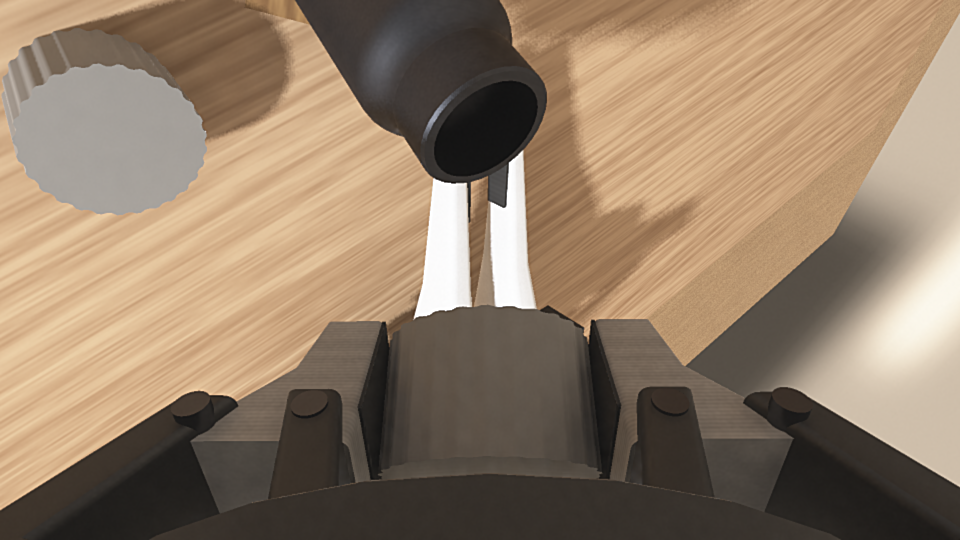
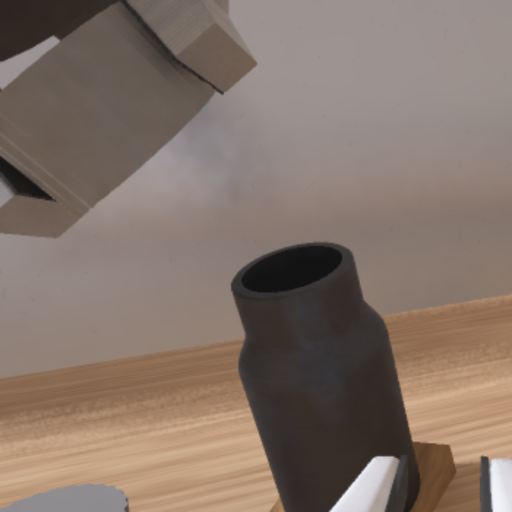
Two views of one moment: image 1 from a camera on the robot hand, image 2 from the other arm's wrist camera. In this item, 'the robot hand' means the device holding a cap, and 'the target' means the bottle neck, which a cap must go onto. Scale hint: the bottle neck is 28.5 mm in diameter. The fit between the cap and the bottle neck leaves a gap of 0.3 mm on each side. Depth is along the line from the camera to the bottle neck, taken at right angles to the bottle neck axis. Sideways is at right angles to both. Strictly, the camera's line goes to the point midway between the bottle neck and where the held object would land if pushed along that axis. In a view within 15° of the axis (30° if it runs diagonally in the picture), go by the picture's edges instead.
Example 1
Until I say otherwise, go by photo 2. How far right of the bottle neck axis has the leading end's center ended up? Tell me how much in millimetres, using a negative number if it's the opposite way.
-20.7

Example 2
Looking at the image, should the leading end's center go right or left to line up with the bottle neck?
right

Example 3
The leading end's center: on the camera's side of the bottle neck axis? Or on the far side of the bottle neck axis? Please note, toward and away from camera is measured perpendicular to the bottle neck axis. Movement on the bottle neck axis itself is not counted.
camera's side

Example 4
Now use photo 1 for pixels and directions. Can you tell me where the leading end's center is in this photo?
(488, 348)

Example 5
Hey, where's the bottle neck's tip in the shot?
(487, 132)

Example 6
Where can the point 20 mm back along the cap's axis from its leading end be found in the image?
(489, 467)

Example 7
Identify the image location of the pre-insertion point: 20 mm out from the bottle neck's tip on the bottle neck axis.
(542, 204)

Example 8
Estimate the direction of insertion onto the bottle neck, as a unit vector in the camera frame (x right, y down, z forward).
[-0.49, -0.76, 0.42]

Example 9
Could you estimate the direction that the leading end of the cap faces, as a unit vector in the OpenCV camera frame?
[0.00, -0.87, 0.50]

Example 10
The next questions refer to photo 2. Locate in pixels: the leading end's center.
(147, 151)

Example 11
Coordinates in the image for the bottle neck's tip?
(292, 267)

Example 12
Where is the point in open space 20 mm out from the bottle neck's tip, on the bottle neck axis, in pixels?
(270, 187)

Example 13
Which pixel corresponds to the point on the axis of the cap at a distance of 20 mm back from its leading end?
(57, 69)

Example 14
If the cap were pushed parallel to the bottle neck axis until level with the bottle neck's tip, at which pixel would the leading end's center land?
(202, 311)

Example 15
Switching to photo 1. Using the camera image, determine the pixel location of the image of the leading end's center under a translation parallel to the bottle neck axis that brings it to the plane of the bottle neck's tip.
(402, 204)

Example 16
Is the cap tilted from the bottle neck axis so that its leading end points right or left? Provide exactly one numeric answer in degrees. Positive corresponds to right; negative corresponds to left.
27

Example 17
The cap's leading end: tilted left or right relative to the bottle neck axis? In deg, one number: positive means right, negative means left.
27

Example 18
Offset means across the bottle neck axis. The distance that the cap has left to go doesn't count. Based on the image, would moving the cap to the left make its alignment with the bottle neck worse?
Yes

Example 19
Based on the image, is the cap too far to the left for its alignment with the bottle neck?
Yes
